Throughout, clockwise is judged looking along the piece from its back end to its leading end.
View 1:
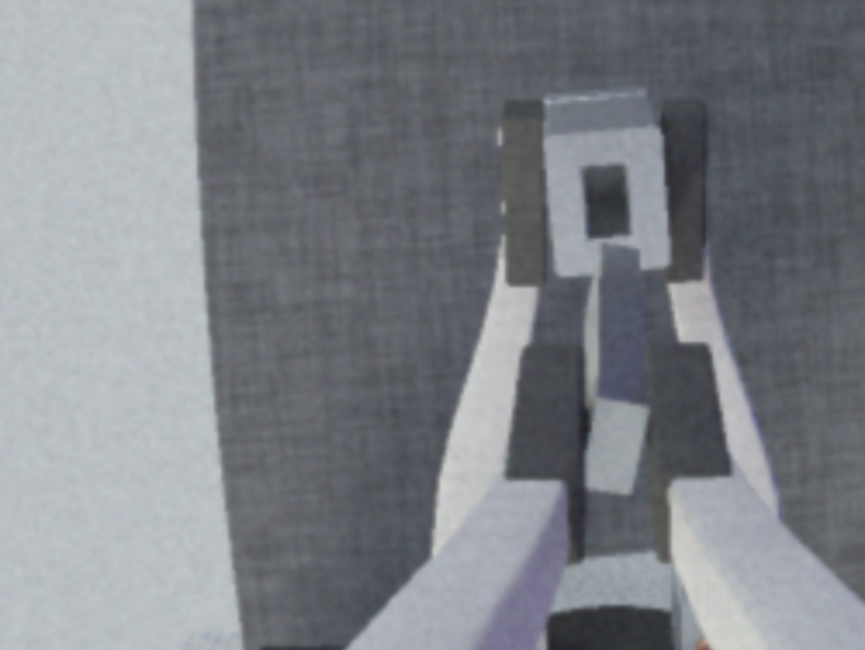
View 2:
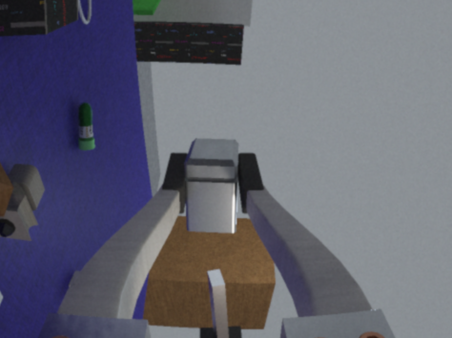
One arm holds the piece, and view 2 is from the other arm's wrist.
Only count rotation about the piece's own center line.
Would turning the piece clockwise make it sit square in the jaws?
No

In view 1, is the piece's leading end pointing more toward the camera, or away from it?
Away

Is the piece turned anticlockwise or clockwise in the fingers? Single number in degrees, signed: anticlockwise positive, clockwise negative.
-12
